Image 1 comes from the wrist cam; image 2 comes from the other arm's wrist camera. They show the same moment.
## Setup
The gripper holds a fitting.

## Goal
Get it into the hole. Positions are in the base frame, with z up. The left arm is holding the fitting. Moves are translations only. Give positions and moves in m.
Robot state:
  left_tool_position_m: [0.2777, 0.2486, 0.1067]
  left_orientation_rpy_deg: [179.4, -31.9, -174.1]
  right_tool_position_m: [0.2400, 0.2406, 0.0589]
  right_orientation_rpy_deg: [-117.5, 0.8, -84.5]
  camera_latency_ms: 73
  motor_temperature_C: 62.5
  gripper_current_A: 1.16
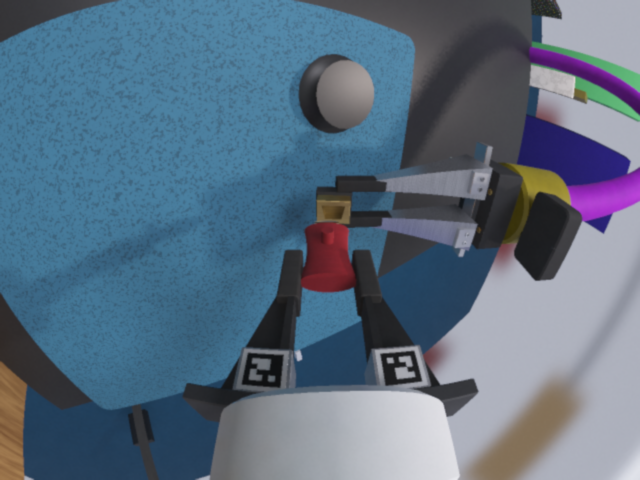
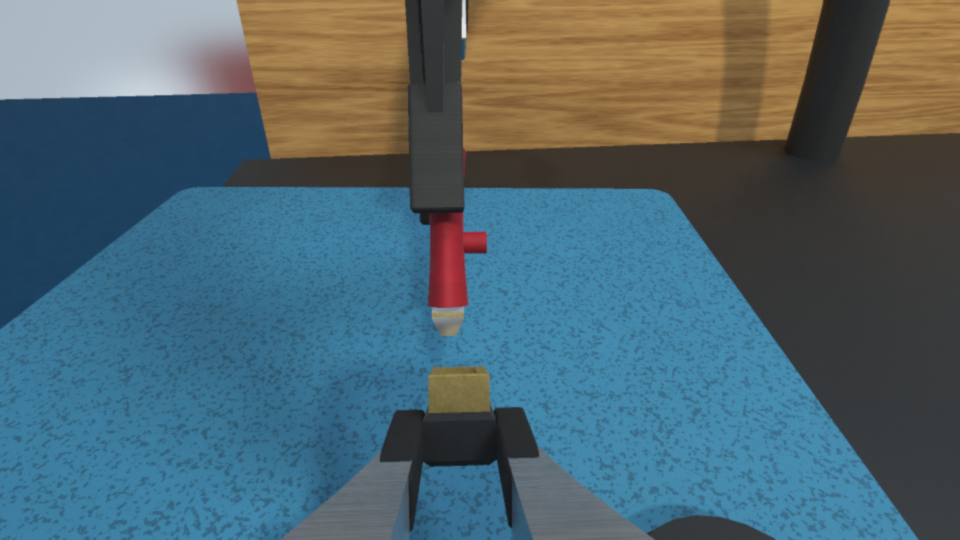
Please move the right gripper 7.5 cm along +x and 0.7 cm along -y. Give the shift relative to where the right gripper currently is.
[0.0750, -0.0070, 0.0000]
